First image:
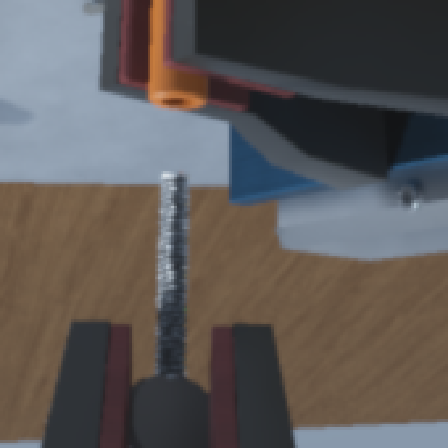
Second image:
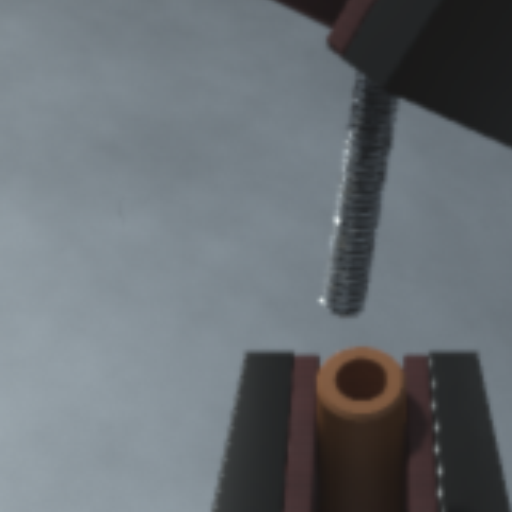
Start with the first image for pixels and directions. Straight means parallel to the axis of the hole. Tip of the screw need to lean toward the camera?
Yes

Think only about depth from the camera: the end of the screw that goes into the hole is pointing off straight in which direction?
Away from the camera

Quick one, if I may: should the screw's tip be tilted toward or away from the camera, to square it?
Toward

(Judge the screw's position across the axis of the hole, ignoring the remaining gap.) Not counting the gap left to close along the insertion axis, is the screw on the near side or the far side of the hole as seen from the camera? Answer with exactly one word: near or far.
far

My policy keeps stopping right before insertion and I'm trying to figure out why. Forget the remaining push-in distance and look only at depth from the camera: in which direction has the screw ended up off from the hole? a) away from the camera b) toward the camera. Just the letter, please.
a

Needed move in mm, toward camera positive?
1.9 mm
